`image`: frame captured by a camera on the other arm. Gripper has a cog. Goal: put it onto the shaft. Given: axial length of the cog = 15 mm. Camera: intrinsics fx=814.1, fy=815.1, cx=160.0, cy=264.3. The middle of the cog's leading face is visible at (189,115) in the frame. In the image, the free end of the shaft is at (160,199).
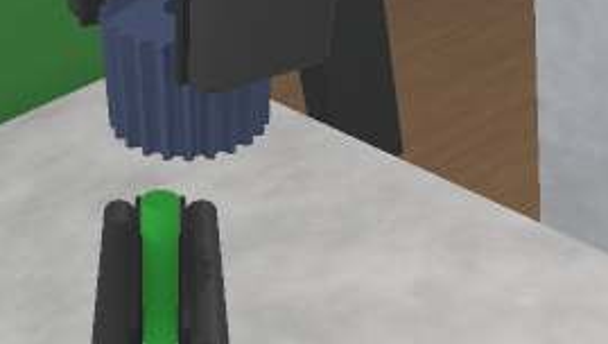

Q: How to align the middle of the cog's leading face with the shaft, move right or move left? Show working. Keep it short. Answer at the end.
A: Leading end at (189,115), shaft at (160,199)
Gap along the axis ≈ 10.8 mm
Pushed straight on, it lands at (187,189)
Its miss has a component of 27.0 px right
Scale that way ≈ 7.5 px/mm
Offset = 27.0 / 7.5 = 3.6 mm
=> Left

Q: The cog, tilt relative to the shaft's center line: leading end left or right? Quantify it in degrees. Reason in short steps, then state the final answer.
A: Leading end at (189,115)
10 mm back along its center line: (187,42)
If it were straight, that would be at (191,39)
The difference has a component of 3.9 px left
At about 8.41 px/mm, that's 3.9 / 8.41 = 0.5 mm
Its rear end leans asin(0.5 / 10) = 3° that way, so its leading end points right
=> Right, 3 degrees

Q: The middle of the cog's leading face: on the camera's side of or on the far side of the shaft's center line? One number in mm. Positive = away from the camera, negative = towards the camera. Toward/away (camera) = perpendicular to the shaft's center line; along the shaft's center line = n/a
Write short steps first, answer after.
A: Leading end at (189,115), shaft at (160,199)
Gap along the axis ≈ 10.8 mm
Pushed straight on, it lands at (187,189)
Its miss has a component of 10.2 px away from the camera
Scale that way ≈ 3.9 px/mm
Offset = 10.2 / 3.9 = 2.6 mm
=> 2.6

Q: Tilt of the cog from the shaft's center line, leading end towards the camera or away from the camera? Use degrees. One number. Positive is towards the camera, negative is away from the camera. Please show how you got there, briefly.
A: If it were straight, the cog would be seen about 64° from end-on
It's seen about 58° from end-on
Its rear end leans 64 - 58 = 6° towards the camera, so its leading end points away from the camera
=> -6
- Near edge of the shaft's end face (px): (160,209)
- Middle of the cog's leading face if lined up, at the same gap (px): (160,124)
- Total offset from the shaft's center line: 4.5 mm
